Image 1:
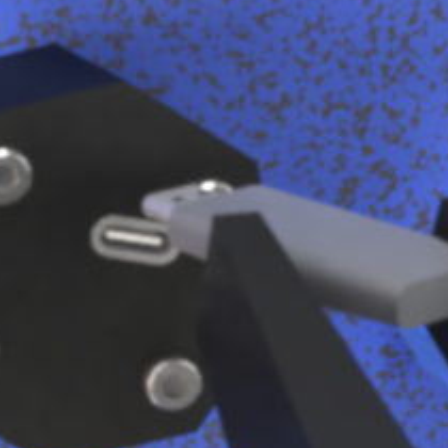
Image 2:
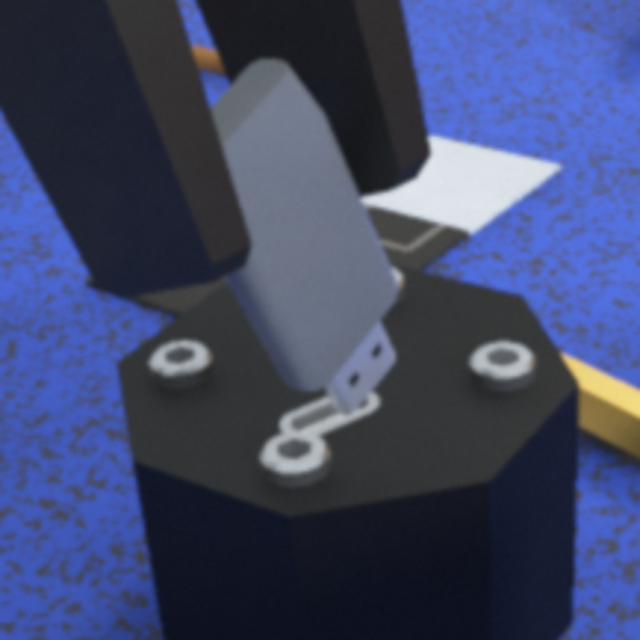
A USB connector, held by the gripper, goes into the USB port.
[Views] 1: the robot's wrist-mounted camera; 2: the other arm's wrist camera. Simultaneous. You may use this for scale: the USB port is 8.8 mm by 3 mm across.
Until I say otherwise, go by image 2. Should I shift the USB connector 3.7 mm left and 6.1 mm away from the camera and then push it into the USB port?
No. Swing the USB connector's tail end 16 degrees right and 15 degrees away from the camera, pivoting on its tip. Turn it 15 degrees clockwise, as seen from its tail end. Then make that move, and guide it straight in.
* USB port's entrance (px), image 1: (136, 240)
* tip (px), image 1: (170, 199)
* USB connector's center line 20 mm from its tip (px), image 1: (313, 249)
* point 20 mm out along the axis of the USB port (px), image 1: (200, 299)
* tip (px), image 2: (366, 383)
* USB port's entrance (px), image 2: (329, 412)
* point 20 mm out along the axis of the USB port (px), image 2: (315, 233)
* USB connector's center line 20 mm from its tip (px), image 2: (293, 235)
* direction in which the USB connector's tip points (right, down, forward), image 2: [0.36, 0.61, 0.71]
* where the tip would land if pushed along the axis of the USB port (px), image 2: (370, 444)
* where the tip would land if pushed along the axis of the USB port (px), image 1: (148, 183)

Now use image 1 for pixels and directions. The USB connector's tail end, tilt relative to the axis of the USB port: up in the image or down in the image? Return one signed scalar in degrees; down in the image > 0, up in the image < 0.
-1
